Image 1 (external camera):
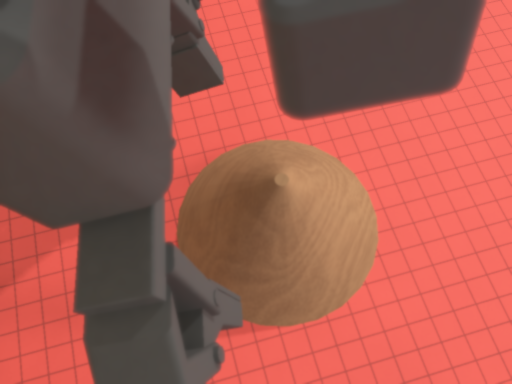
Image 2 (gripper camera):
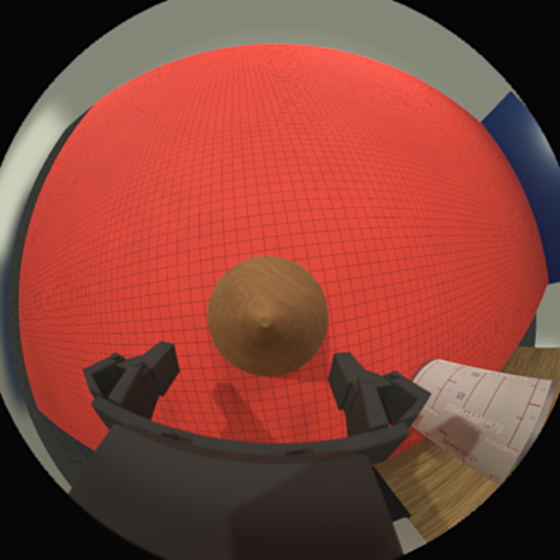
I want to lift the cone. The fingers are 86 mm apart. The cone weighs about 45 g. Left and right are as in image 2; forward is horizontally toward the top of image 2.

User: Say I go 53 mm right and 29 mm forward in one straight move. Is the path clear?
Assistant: No.
